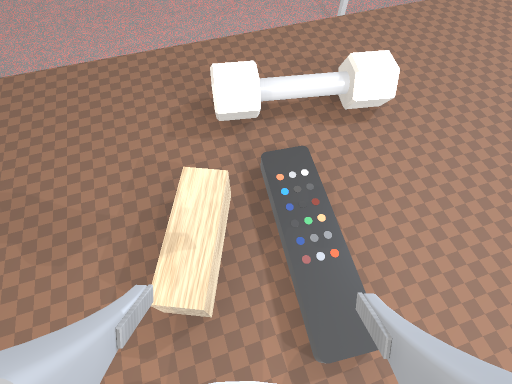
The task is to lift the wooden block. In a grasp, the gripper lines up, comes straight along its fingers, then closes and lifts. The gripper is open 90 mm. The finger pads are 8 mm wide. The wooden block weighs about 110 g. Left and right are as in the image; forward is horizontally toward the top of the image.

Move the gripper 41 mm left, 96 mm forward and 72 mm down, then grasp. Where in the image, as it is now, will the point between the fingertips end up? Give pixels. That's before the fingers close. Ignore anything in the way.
(204, 190)

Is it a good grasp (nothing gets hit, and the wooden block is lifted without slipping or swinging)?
Yes
